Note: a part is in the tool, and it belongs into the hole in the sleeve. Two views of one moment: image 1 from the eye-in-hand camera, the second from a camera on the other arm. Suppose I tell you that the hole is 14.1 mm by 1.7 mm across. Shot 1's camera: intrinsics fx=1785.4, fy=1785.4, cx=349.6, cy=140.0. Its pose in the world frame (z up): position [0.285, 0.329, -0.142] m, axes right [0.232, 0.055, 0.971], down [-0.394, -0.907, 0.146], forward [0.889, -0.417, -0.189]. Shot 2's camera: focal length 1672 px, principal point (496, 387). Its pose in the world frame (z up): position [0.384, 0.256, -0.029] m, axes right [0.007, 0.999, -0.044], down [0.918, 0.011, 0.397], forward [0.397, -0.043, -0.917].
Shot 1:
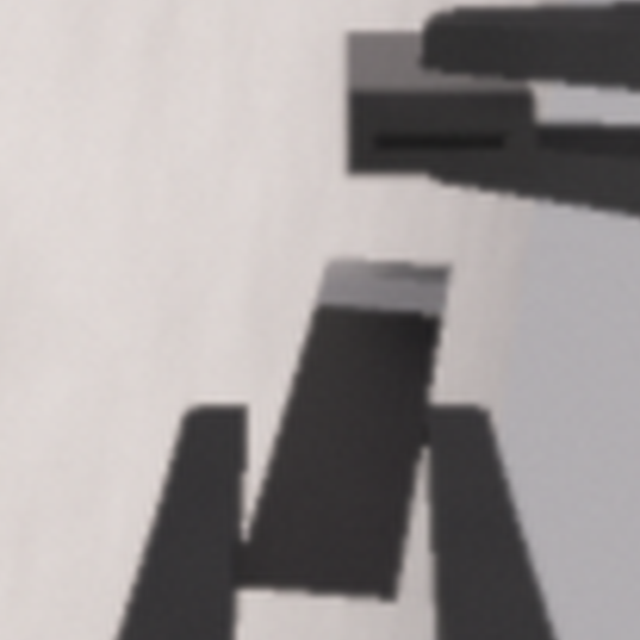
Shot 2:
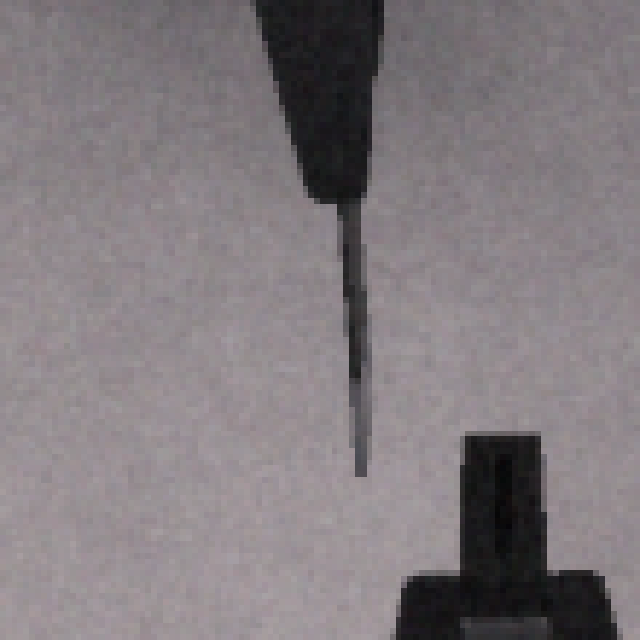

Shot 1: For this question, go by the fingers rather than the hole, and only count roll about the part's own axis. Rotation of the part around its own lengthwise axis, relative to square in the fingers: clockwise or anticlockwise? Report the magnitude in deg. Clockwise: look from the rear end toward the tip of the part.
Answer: 0°
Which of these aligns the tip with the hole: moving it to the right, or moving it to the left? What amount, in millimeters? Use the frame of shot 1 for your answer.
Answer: Right, 6.7 mm
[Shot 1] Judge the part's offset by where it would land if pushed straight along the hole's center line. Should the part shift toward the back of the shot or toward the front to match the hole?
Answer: Toward the front
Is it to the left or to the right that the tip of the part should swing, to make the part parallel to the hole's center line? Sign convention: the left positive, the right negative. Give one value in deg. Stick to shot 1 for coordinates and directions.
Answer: 8
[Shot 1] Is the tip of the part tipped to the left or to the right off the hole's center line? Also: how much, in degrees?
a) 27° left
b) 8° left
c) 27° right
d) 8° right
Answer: d
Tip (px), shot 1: (389, 264)
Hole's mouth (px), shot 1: (441, 142)
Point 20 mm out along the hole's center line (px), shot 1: (452, 229)
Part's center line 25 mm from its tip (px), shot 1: (360, 391)
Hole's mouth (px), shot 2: (502, 502)
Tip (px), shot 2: (365, 439)
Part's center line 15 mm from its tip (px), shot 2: (355, 297)
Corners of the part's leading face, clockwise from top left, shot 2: (364, 404), (374, 403), (366, 477), (355, 477)
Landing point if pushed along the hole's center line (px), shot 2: (367, 467)
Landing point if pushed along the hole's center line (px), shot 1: (388, 249)
